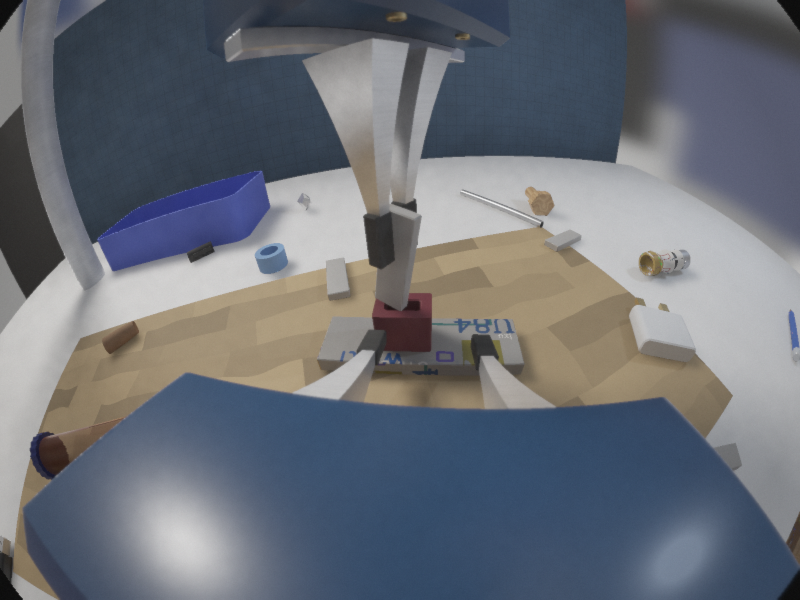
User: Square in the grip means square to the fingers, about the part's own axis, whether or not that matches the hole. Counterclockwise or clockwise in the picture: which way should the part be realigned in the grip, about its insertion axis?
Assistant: clockwise
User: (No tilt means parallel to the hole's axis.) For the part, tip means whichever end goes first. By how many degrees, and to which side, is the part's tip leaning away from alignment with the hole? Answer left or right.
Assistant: 9 degrees, left
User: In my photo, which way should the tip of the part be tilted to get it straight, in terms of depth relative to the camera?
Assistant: Toward the camera
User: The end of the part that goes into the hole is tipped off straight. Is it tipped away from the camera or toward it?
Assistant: away
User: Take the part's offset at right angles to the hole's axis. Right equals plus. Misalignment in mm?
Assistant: -5.5 mm
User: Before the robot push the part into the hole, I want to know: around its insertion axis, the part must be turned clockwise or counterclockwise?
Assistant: Counterclockwise
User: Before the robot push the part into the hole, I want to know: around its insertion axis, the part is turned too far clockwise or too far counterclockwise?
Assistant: Too far clockwise
